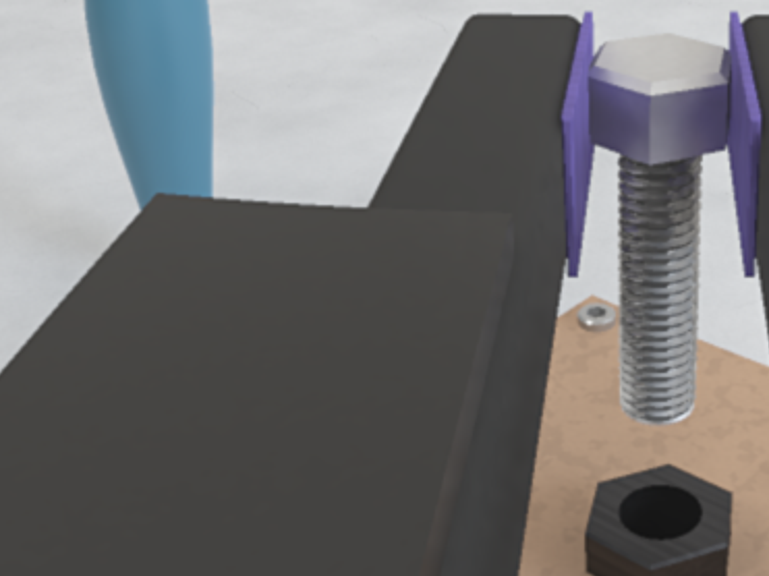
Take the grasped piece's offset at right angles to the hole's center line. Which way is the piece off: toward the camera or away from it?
Away from the camera, 0.7 mm.
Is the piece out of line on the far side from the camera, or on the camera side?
On the far side from the camera, 0.7 mm.
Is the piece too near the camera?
No
